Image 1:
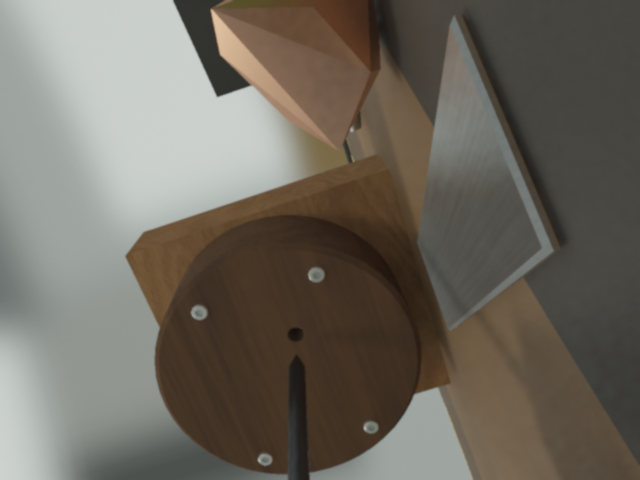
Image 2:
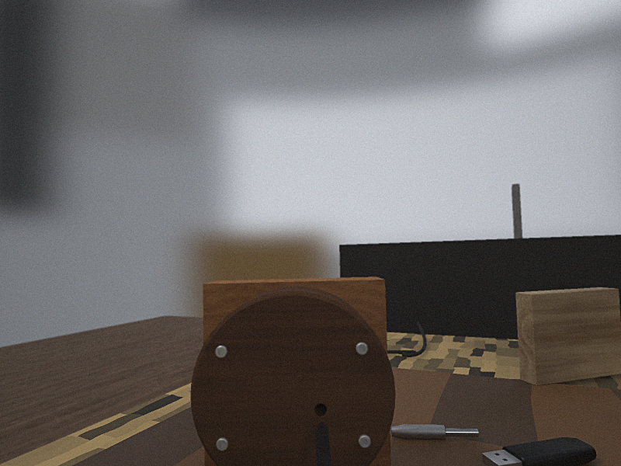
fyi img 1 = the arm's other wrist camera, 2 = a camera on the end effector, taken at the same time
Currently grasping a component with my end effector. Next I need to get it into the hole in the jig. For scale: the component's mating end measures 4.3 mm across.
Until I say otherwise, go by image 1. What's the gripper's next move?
It's lined up and straight, so push it straight in.
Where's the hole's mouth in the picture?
x=296, y=334
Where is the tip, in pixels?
x=296, y=355
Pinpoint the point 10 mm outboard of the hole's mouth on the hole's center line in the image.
x=296, y=353
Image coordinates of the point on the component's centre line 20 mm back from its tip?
x=297, y=400
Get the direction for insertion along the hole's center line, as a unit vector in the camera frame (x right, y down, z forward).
[-0.05, -0.33, 0.94]
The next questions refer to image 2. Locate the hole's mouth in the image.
x=320, y=410
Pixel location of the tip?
x=321, y=422
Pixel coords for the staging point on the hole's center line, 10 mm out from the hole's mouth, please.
x=321, y=420
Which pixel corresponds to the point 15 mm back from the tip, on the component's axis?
x=322, y=441
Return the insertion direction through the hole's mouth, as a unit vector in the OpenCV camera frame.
[0.01, 0.06, 1.00]
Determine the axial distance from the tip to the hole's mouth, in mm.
11
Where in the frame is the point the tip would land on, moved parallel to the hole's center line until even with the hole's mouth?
x=321, y=410
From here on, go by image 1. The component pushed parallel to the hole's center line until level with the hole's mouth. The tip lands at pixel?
x=296, y=334
